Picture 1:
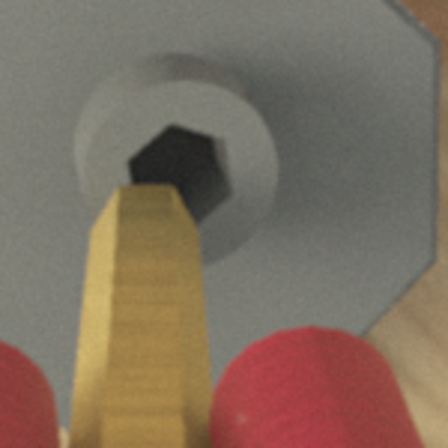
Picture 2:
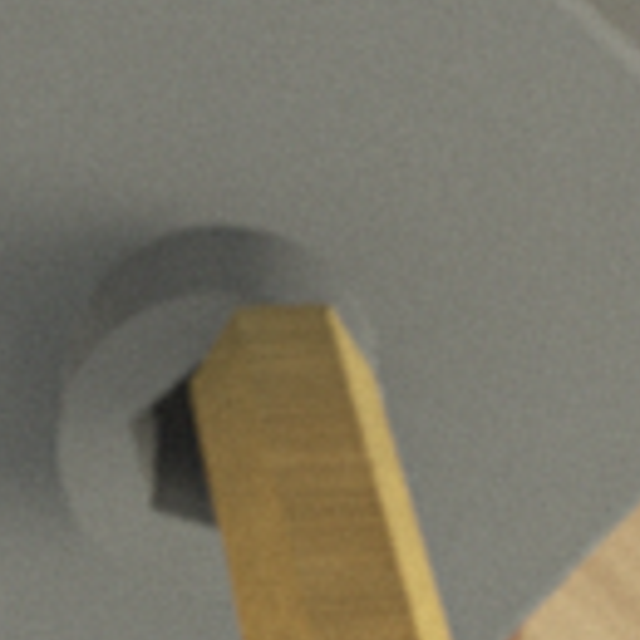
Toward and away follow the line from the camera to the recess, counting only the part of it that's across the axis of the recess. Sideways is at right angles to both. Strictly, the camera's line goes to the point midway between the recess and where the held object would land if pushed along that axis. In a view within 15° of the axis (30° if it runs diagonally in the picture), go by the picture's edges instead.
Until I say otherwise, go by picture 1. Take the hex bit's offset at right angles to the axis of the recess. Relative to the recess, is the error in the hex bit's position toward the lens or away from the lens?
Away from the lens
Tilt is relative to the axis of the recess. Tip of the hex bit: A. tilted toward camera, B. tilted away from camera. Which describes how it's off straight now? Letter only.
B
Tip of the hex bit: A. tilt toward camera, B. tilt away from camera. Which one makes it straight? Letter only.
A
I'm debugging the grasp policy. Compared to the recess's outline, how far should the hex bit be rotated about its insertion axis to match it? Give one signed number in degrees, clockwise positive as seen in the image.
19°
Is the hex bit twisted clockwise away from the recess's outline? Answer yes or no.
No
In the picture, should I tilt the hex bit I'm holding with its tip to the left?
Yes
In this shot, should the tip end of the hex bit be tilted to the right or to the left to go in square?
It should be tilted to the left.
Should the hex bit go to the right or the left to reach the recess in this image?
The right
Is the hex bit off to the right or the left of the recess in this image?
The left
